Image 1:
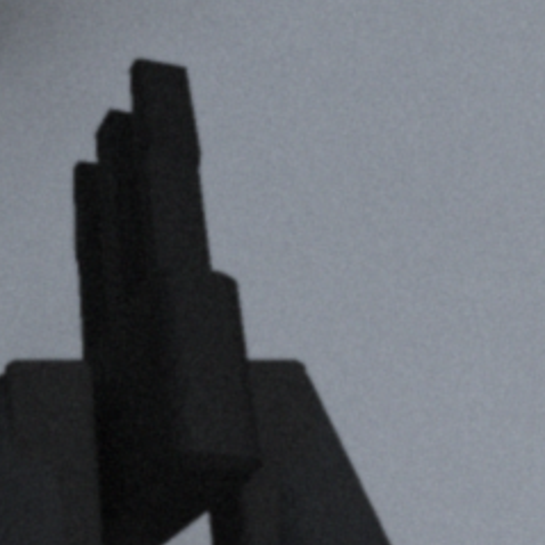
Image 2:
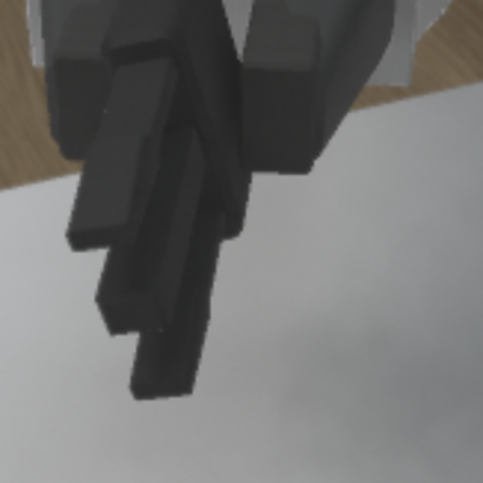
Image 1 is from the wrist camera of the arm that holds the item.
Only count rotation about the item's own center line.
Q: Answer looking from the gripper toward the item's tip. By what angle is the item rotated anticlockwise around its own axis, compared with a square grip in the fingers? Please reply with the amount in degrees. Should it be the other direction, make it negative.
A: -15

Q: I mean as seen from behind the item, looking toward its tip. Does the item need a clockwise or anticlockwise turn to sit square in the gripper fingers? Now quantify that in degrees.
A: 15° anticlockwise

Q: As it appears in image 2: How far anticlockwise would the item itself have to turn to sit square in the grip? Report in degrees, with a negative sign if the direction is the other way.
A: -15

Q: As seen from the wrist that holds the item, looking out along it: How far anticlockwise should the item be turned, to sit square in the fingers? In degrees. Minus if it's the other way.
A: 15
